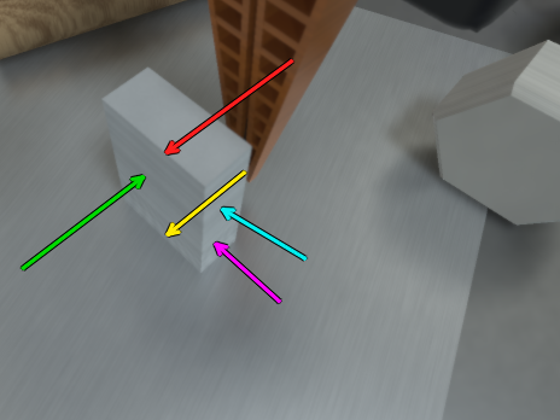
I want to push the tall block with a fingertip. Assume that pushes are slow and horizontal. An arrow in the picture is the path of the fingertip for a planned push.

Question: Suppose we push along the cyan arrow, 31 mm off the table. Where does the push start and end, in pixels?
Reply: From (304, 258) to (222, 209)

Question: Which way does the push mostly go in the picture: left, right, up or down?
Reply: left

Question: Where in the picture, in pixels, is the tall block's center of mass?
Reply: (176, 178)

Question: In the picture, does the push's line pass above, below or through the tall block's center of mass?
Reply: Through it

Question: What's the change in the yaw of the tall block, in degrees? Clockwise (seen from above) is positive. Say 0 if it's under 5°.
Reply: 0
